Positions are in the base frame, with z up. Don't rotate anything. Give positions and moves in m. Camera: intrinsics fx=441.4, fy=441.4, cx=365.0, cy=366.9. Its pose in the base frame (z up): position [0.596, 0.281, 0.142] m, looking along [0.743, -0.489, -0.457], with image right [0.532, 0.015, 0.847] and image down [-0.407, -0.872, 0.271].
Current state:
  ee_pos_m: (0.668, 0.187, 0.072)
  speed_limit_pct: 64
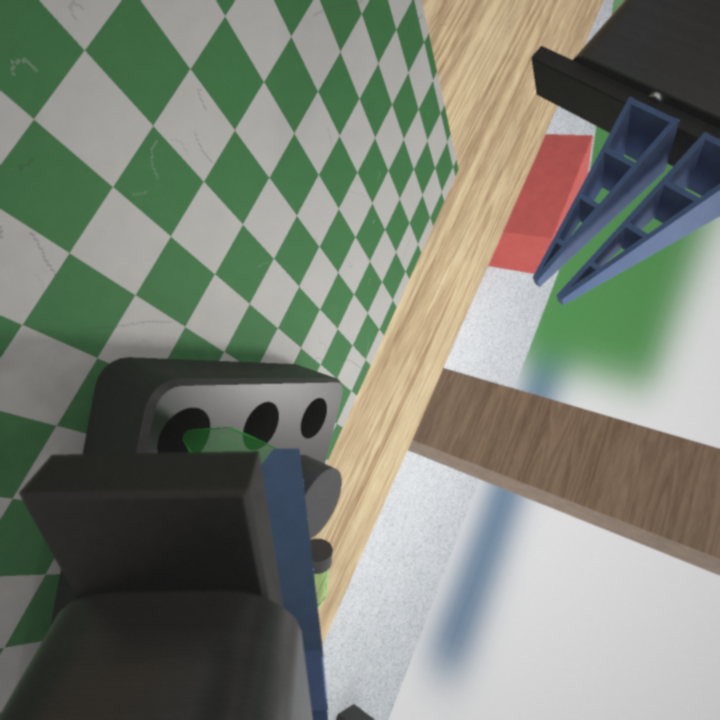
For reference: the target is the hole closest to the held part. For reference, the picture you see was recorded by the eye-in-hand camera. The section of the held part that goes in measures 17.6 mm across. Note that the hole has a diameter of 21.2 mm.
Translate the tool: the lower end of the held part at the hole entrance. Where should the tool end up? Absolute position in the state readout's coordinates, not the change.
(0.667, 0.187, 0.072)
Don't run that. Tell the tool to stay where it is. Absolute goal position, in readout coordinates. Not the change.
(0.668, 0.187, 0.072)
